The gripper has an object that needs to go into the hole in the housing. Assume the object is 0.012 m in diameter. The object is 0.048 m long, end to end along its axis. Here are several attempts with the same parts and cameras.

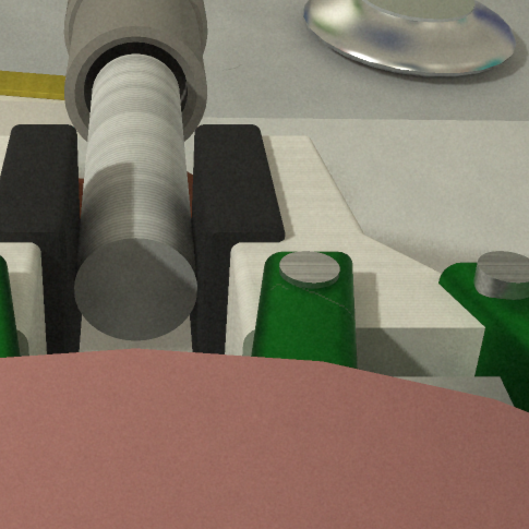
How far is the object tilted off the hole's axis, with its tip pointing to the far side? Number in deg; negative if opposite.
0
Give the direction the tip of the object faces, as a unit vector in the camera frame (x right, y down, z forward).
[0.00, -0.53, 0.84]
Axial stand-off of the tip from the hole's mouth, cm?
0.0 cm

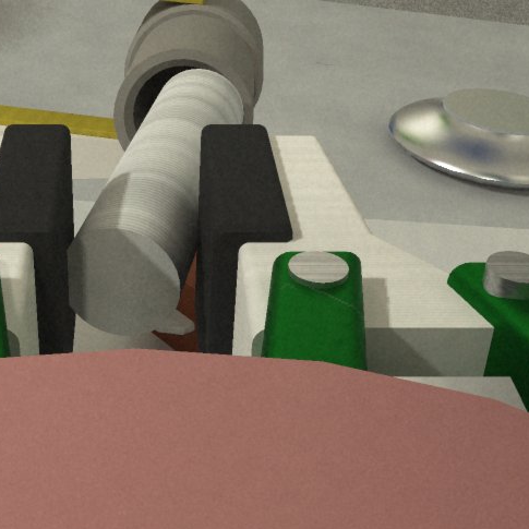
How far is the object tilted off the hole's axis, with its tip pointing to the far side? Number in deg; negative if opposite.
-6
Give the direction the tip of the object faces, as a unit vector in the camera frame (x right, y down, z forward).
[0.22, -0.48, 0.85]
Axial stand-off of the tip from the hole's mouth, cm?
0.3 cm
